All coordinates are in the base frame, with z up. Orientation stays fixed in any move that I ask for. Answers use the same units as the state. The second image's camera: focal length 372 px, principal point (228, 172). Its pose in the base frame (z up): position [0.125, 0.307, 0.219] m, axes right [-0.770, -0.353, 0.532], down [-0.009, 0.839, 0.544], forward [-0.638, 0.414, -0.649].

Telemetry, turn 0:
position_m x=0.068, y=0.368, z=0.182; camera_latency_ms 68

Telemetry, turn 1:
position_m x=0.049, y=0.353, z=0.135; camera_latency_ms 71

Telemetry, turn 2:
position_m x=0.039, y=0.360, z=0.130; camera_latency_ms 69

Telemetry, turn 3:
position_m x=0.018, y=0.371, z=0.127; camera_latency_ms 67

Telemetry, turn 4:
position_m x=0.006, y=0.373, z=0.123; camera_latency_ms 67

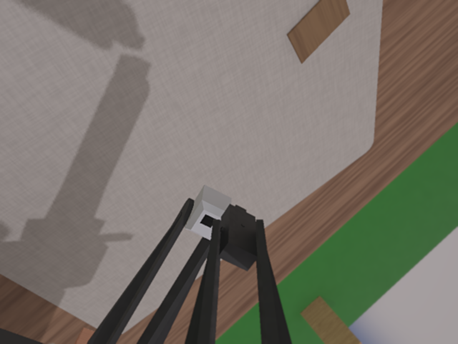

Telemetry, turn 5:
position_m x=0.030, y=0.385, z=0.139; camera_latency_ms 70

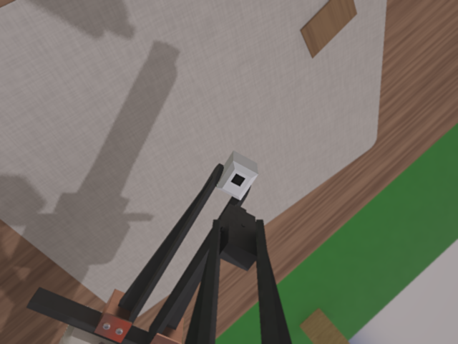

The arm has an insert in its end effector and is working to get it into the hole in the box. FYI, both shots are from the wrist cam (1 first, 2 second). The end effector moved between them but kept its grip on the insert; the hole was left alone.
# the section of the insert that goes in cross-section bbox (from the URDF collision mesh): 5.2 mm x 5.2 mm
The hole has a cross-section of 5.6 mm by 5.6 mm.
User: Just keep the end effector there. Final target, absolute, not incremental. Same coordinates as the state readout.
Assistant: x=0.030, y=0.385, z=0.139
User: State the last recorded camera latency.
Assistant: 70 ms
